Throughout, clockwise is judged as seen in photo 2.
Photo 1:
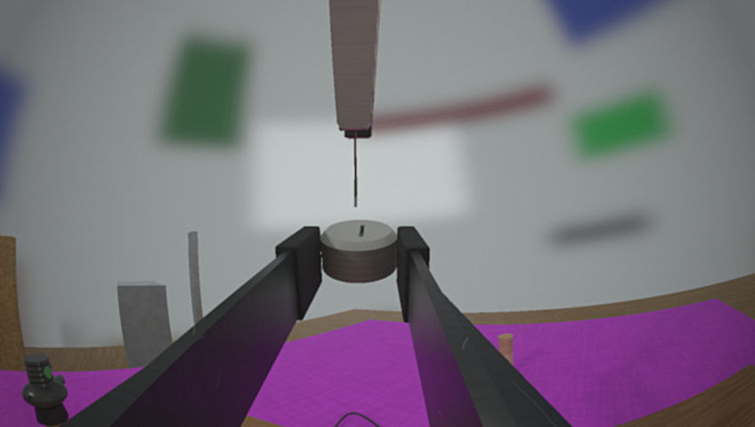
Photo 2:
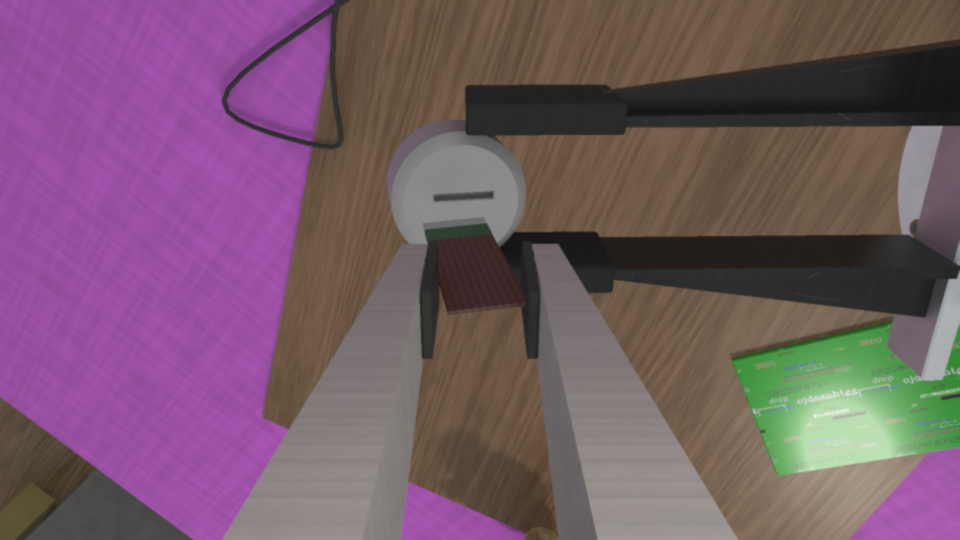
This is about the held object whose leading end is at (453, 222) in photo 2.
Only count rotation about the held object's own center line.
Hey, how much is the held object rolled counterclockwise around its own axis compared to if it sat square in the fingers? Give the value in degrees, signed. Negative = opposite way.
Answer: 3
